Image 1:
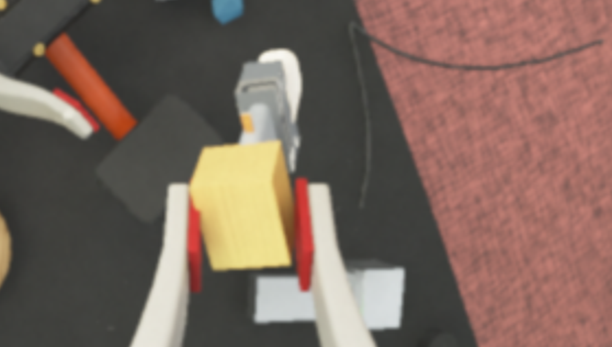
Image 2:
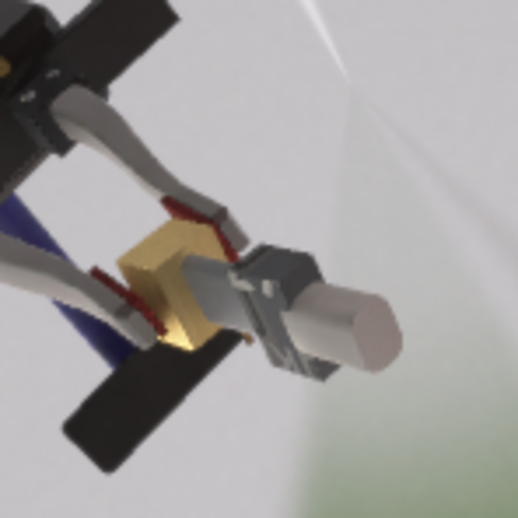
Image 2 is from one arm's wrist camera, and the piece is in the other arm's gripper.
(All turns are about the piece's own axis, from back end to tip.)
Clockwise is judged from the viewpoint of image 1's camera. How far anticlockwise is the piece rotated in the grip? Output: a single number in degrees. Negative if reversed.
13

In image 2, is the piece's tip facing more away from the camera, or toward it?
toward

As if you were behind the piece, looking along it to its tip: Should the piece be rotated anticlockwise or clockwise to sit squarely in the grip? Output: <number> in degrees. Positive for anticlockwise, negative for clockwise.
-13
